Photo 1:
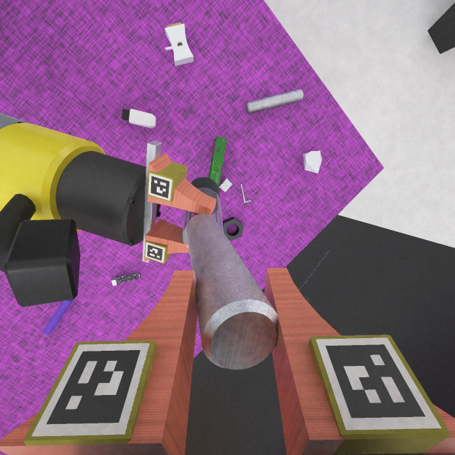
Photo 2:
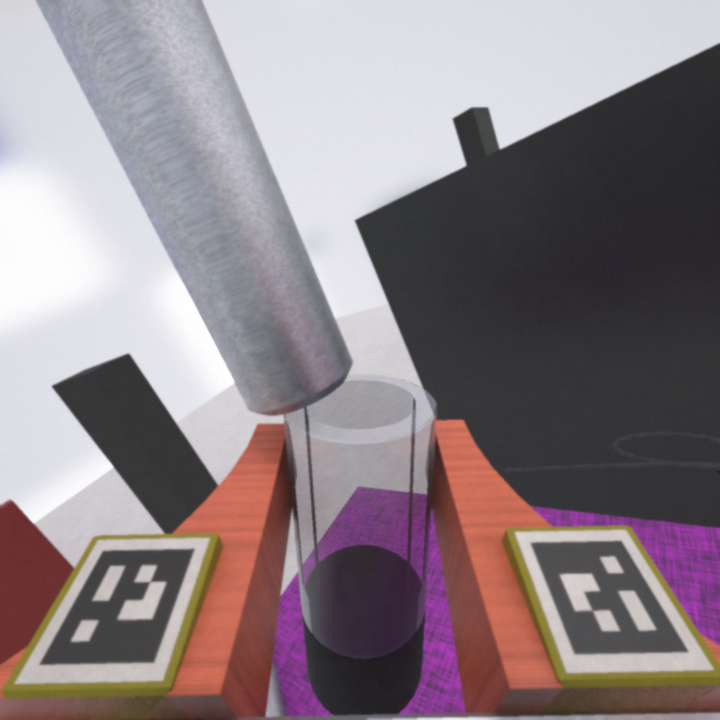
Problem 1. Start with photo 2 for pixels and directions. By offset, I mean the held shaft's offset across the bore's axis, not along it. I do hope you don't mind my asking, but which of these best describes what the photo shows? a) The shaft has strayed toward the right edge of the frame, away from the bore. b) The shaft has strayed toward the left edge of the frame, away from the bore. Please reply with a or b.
b

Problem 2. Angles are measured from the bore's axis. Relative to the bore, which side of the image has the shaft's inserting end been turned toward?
Right

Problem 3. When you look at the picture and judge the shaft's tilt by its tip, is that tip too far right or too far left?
The tip is too far right.

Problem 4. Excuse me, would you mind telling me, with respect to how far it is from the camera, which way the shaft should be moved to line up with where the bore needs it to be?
Farther from the camera

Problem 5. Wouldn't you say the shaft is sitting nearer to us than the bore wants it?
Yes

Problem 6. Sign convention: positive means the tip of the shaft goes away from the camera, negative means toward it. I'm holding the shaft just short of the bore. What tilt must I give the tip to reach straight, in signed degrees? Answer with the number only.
5

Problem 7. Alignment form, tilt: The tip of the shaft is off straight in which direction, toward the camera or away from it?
The tip is off straight by 5° toward the camera.

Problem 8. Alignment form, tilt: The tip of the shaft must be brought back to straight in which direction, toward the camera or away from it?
The tip must be brought back 5° away from the camera.
